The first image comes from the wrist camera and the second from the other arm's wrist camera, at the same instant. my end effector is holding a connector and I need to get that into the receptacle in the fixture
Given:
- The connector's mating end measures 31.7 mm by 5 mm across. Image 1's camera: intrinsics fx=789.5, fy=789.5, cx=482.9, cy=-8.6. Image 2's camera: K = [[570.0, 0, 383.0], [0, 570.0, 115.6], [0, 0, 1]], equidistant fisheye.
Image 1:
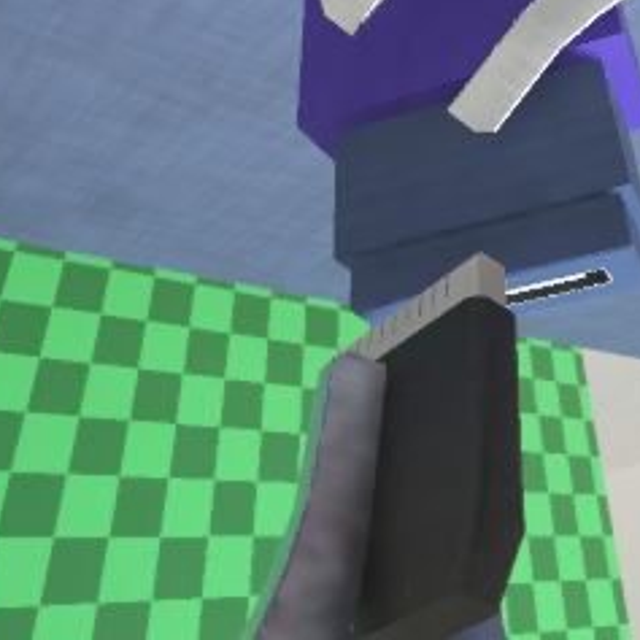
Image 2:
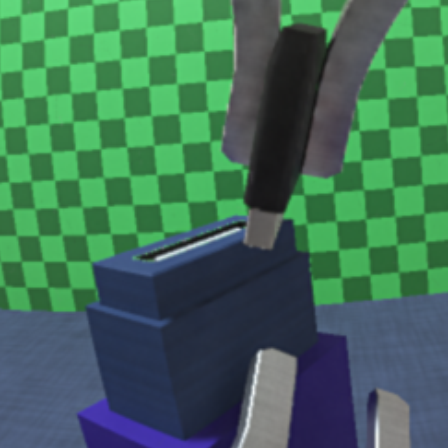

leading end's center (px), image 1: (416, 313)
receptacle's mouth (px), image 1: (504, 299)
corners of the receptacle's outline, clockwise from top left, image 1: (398, 316), (603, 268), (611, 281), (413, 326)
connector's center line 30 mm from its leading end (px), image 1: (396, 551)
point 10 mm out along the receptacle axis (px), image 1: (512, 369)
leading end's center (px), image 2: (270, 216)
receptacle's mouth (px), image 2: (201, 239)
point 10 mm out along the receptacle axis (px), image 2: (195, 189)
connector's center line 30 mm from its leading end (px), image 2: (298, 71)
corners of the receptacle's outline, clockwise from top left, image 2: (132, 258), (239, 220), (259, 222), (153, 261)
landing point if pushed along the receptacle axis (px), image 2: (272, 230)
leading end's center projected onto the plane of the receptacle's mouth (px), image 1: (415, 292)
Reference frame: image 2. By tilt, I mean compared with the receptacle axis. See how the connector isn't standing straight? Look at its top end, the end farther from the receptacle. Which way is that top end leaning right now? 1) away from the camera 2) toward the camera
2
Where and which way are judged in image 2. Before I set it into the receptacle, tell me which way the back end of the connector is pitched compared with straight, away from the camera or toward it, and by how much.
Toward the camera by 12°
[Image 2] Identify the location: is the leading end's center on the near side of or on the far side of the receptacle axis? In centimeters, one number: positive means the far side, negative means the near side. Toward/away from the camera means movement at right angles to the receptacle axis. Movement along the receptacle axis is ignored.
0.12
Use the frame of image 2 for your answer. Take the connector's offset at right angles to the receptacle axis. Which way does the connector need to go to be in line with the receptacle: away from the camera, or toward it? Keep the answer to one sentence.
It needs to go toward the camera.
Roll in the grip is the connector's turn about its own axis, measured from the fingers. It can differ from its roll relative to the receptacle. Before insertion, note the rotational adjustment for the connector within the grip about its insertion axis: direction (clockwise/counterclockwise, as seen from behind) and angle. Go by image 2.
Counterclockwise, 9°
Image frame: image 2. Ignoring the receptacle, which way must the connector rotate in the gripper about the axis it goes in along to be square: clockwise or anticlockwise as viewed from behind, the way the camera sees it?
anticlockwise
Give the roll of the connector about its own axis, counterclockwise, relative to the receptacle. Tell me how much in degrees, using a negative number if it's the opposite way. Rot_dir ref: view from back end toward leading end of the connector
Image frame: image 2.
26
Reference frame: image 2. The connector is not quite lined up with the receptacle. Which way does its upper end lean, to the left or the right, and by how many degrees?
To the right, 14°
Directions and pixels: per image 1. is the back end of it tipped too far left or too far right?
left
